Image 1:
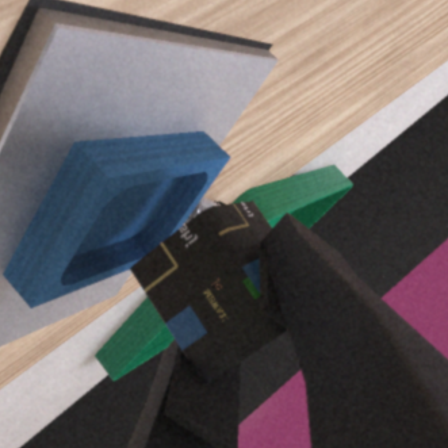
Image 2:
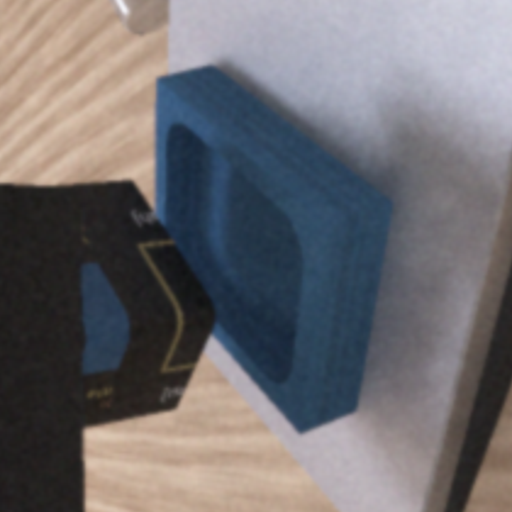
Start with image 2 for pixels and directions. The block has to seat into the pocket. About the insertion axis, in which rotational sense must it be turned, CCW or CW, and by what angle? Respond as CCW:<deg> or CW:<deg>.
CCW:11
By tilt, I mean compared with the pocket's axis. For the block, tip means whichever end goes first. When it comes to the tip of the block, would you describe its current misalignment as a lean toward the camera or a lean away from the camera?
Away
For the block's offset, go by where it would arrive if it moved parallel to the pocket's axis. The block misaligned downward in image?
Yes
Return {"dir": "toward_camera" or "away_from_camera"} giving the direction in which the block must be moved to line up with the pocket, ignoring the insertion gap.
{"dir": "toward_camera"}
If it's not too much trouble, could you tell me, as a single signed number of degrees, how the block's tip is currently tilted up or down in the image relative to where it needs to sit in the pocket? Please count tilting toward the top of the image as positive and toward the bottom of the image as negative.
-9°
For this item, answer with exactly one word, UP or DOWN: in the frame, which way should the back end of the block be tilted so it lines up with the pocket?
DOWN
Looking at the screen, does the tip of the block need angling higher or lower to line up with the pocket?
Higher
